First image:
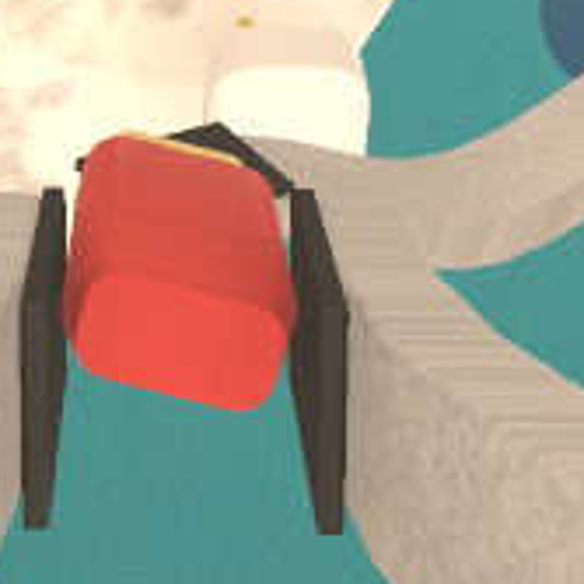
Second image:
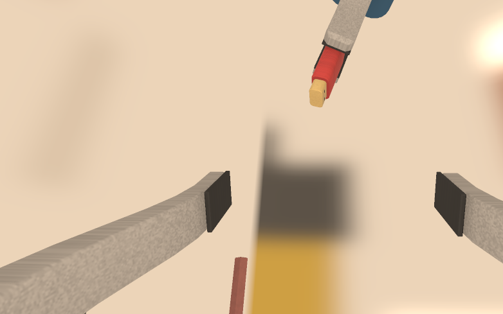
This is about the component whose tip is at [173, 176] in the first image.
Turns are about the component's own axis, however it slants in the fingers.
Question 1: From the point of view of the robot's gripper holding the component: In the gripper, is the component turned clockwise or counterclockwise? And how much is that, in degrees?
15° clockwise
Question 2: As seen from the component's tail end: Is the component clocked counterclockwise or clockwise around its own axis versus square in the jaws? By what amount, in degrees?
15° clockwise
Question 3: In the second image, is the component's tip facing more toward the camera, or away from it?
Toward
